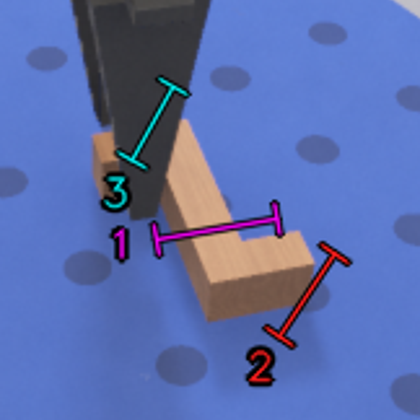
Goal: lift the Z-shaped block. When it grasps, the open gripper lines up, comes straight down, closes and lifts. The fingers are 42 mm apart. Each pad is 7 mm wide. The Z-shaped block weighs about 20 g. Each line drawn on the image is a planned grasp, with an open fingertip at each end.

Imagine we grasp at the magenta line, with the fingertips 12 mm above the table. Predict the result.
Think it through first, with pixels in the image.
Open fingertips: (156, 239) and (277, 218)
Way in: clear.
The fingers overlap it by 7 mm from their tips.
Width at the pads: 14 mm
Once gripped, the pads press on it head-on.
Weight: about 20 g
Center of mass: (196, 216), 10 mm horizontally from the middle of where it's gripped
The pads can hold that.
Answer: It's held firmly, and lifts cleanly.
